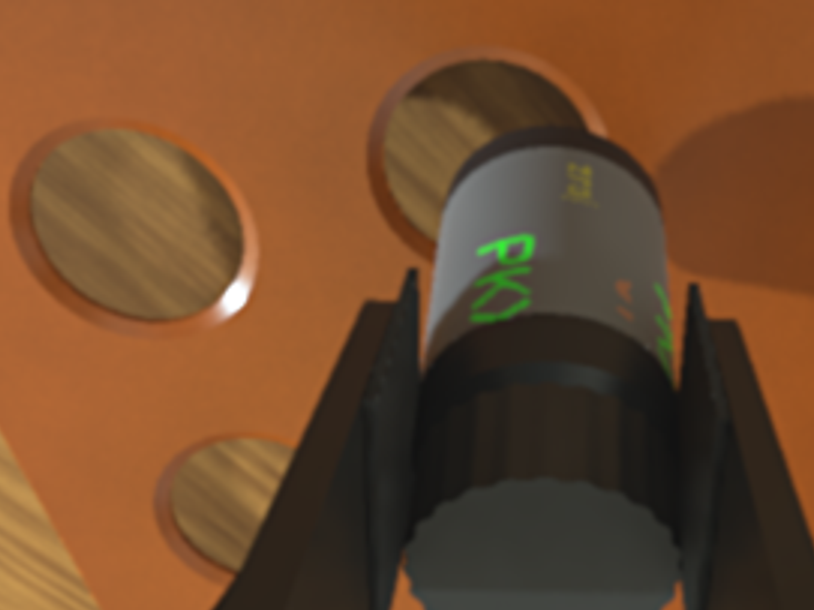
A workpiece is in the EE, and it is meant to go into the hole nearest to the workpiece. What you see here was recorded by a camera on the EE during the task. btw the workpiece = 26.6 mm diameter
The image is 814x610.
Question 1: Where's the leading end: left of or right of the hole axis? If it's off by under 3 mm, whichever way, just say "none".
right
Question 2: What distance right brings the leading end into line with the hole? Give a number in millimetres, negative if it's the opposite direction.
-8.6
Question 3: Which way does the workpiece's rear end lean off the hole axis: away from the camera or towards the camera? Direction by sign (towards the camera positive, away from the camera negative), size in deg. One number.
-11
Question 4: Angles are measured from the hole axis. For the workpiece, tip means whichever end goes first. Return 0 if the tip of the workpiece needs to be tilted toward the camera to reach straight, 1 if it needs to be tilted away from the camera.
1
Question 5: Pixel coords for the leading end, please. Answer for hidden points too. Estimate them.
[554, 213]
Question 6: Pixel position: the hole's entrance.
[489, 169]
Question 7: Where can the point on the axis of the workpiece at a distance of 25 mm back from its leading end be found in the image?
[550, 345]
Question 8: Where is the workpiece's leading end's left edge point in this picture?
[462, 203]
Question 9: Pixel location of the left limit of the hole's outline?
[381, 156]
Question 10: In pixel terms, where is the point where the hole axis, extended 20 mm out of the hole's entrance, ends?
[479, 233]
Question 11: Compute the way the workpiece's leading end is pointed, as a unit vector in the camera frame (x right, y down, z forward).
[-0.03, -0.71, 0.70]
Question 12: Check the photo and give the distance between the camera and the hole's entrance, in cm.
16.8 cm
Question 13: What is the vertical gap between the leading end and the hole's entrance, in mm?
12.7
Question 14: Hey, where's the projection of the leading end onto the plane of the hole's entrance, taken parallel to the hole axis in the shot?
[555, 174]
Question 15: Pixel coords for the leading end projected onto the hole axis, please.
[483, 208]
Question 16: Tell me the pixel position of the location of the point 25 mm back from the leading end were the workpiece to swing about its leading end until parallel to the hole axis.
[550, 308]
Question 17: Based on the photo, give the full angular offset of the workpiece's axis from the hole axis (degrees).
11
